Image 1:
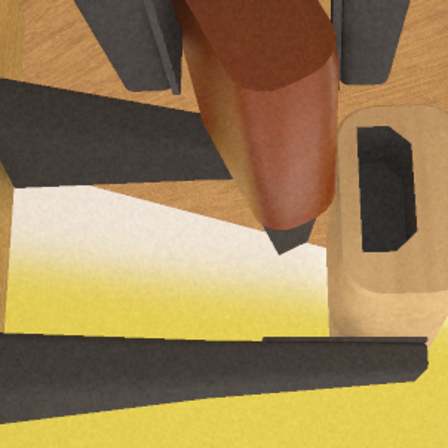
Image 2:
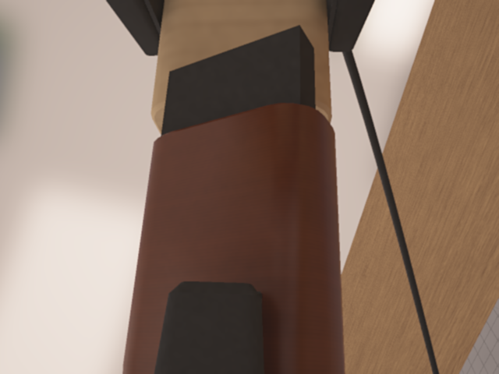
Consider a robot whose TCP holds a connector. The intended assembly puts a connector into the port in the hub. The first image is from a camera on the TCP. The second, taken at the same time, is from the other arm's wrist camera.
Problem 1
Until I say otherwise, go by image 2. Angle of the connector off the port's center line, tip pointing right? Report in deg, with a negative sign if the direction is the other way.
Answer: 0.7

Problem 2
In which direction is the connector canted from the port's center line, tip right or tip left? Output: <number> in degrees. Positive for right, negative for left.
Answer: 0.7

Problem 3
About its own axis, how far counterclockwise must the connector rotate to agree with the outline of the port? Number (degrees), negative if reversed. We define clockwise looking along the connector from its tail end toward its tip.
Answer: -25.7

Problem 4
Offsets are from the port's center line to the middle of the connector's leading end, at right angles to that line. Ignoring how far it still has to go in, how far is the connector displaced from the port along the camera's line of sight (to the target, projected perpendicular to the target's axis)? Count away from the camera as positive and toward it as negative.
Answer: -20.3 mm

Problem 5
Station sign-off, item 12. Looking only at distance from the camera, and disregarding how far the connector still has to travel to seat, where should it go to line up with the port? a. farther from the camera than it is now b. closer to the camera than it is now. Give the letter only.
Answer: a

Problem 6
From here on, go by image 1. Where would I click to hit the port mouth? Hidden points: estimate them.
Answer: (386, 187)

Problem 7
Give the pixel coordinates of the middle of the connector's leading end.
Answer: (272, 188)

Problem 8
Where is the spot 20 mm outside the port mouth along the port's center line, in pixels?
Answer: (399, 128)

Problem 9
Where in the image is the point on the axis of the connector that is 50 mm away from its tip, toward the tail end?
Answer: (247, 3)

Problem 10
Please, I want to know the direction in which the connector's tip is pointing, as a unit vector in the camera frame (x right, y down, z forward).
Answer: [0.06, 0.24, 0.97]

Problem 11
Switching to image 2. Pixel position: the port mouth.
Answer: (250, 124)

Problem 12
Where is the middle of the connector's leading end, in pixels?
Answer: (244, 65)

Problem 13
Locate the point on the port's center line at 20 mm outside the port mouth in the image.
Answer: (247, 215)

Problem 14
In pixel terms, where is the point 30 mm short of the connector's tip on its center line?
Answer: (234, 241)

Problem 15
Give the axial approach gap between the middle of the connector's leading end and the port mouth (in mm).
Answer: 0.2 mm

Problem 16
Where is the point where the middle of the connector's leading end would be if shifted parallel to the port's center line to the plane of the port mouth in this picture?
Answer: (244, 64)

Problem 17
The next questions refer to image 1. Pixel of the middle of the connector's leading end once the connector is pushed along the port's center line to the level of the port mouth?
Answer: (272, 189)

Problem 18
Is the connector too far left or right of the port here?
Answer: left

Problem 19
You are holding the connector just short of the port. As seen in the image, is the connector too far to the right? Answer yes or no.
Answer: No
